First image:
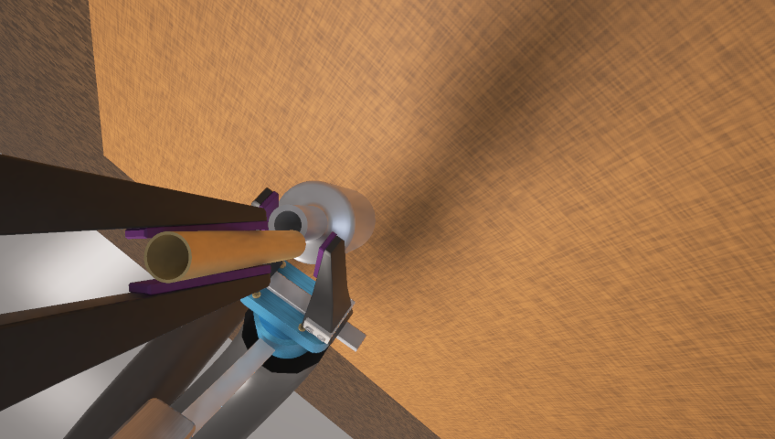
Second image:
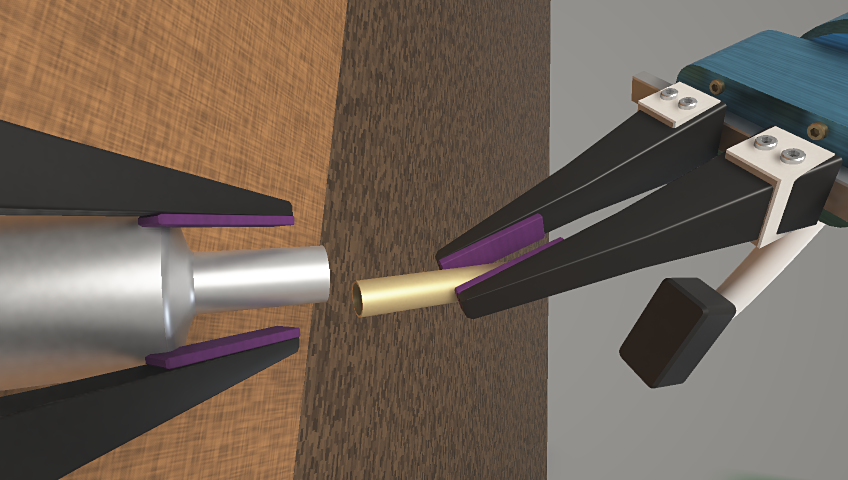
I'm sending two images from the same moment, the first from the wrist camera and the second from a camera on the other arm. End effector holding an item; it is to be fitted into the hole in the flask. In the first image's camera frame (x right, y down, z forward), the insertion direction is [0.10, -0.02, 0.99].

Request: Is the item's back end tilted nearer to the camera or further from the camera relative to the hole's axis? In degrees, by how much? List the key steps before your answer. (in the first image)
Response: Tip at (292, 244)
50 mm back along its center line: (220, 251)
If it were straight, that would be at (225, 259)
The difference has a component of 3.8 px further from the camera
At about 3.99 px/mm, that's 3.8 / 3.99 = 1.0 mm
Its back end leans asin(1.0 / 50) = 1° that way, so its tip points nearer to the camera
Answer: Further, 1°
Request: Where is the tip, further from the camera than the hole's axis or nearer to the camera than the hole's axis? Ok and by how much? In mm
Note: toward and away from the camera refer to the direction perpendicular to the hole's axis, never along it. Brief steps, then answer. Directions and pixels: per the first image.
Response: The first image: tip at (292, 244), hole at (287, 224)
The second image: tip at (357, 299), hole at (323, 273)
Let g be the gap along the axis, d the offset away from the first image's camera, and s the offset downward in the first image
s ≈ 7.2 mm
In the first image it looks -0.9 mm out along the axis: 0.32 g + 0.94 d - 0.06 s = -0.9
In the second image it looks 8.4 mm out along the axis: 0.98 g + 0.14 d + 0.13 s = 8.4
Solving: g = 8.1 mm, d = -3.2 mm
Answer: Nearer, 3.2 mm
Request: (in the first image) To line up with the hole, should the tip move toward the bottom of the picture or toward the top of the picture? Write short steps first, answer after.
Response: Tip at (292, 244), hole at (287, 224)
Gap along the axis ≈ 8.0 mm
Pushed straight in, it lands at (299, 242)
Its miss has a component of 19.3 px toward the bottom of the picture
Scale that way ≈ 2.68 px/mm
Offset = 19.3 / 2.68 = 7.2 mm
Answer: Up
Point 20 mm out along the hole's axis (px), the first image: (267, 226)
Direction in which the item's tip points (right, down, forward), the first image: [0.12, 0.02, 0.99]
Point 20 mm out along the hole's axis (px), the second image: (394, 268)
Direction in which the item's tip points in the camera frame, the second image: [-0.91, 0.09, -0.41]
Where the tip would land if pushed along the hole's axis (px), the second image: (327, 302)
